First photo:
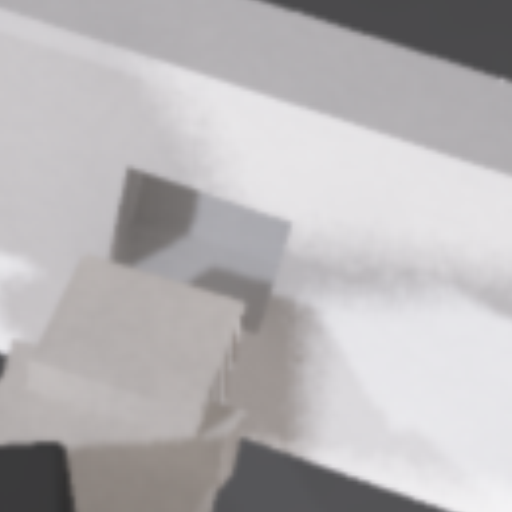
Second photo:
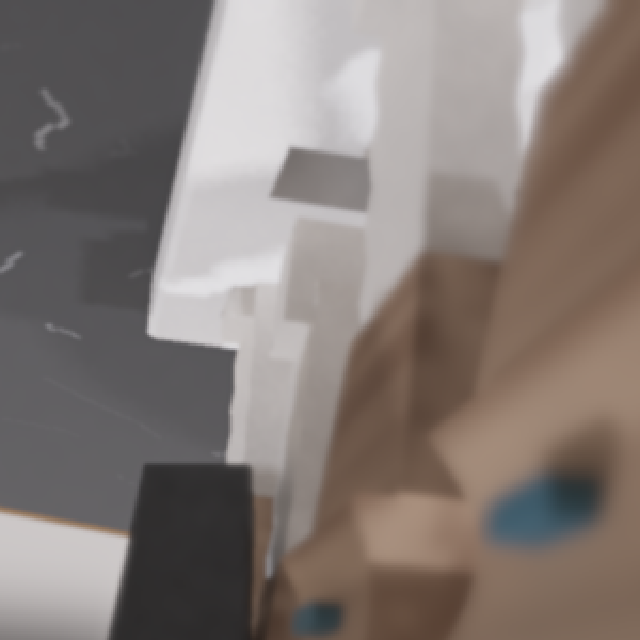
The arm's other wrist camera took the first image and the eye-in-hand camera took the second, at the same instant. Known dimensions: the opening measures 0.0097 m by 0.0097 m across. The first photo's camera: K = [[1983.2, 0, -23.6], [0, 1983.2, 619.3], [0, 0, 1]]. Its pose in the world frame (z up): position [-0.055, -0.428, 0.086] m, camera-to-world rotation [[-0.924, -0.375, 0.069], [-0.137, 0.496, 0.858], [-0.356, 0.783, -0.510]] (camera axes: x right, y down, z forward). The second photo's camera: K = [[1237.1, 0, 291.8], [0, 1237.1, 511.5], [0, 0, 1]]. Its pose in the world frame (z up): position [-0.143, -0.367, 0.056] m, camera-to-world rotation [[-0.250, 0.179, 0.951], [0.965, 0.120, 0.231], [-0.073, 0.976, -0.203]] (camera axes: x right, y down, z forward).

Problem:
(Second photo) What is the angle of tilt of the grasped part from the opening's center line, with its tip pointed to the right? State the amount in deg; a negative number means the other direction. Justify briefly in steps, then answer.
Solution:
Tip at [344, 247]
20 mm back along its center line: [316, 481]
If it were straight, that would be at [328, 481]
The difference has a component of 11.2 px to the left
At about 12.55 px/mm, that's 11.2 / 12.55 = 0.9 mm
Its back end leans asin(0.9 / 20) = 3° that way, so its tip points to the right
Answer: 3

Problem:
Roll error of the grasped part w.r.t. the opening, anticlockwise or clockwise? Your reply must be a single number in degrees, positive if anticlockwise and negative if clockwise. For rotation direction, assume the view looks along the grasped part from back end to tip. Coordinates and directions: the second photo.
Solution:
3

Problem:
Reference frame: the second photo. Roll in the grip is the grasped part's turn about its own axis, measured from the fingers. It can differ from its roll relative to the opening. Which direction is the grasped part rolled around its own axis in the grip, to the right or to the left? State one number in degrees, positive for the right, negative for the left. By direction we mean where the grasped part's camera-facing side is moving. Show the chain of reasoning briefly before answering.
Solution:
Across its tip, its midline runs from [291, 238] to [396, 256]
Square in the fingers, that would run from [291, 242] to [397, 253]
So it's rolled about 8° to the right
Answer: 8

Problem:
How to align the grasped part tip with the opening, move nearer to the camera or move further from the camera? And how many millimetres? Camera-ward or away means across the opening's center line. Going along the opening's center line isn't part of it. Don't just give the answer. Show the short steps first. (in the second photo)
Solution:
The second photo: tip at [344, 247], opening at [335, 182]
The first photo: tip at [156, 334], opening at [194, 253]
Let g be the gap along the axis, d the offset away from the second photo's camera, and s the offset to the right in the second photo
s ≈ 1.1 mm
In the second photo it looks 5.2 mm out along the axis: 0.89 g + 0.45 d = 5.2
In the first photo it looks -0.2 mm across the axis (right is positive): -0.95 d + 0.31 s = -0.2
Solving: g = 5.6 mm, d = 0.6 mm
Answer: Nearer, 0.6 mm
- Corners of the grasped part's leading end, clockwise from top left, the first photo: [88, 254], [243, 301], [219, 409], [75, 363]
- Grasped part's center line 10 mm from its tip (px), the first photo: [97, 460]
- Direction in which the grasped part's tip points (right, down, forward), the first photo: [0.36, -0.76, 0.54]
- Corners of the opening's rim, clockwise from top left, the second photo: [289, 145], [407, 164], [376, 215], [268, 198]
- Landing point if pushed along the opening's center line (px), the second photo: [348, 185]
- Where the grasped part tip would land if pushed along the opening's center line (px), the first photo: [185, 265]
